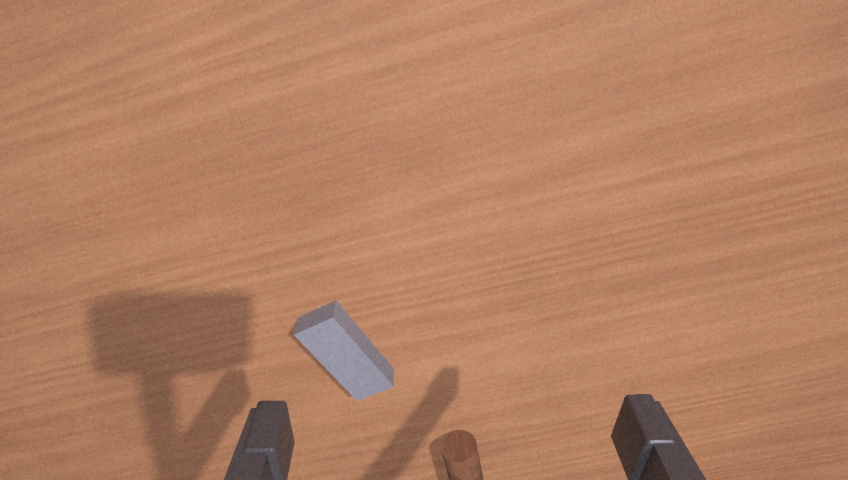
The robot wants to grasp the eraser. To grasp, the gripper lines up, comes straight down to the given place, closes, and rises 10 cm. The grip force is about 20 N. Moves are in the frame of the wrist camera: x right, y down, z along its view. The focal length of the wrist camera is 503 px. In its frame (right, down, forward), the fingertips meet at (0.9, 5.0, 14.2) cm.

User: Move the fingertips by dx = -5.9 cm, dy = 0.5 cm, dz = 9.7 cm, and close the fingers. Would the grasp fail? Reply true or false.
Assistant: false

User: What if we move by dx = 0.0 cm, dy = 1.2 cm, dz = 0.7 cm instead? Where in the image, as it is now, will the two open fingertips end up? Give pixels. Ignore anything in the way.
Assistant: (297, 452) and (607, 445)

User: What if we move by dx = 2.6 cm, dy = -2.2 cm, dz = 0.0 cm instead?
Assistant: (384, 343) and (708, 339)

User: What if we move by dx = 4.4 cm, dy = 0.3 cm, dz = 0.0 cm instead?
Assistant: (450, 433) and (772, 426)

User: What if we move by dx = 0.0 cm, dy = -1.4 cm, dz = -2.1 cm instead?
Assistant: (267, 396) and (650, 390)

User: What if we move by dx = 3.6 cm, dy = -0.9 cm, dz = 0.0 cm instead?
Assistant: (418, 388) and (741, 383)

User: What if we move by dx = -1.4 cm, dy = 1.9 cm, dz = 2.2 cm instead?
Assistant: (265, 454) and (548, 448)
